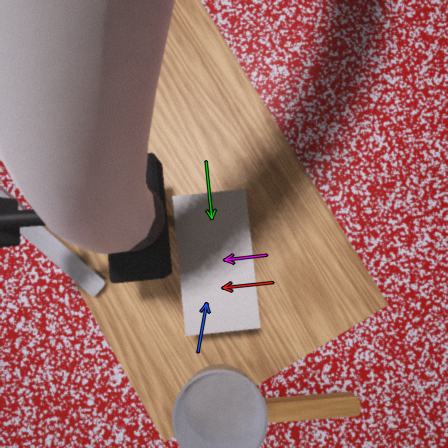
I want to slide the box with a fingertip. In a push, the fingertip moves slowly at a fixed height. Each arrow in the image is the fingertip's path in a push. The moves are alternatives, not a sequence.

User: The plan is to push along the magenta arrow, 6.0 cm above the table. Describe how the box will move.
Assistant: It slides along with almost no turn.

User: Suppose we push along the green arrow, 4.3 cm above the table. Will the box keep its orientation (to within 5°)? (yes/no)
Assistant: yes

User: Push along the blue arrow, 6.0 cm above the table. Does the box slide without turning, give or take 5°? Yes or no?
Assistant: Yes
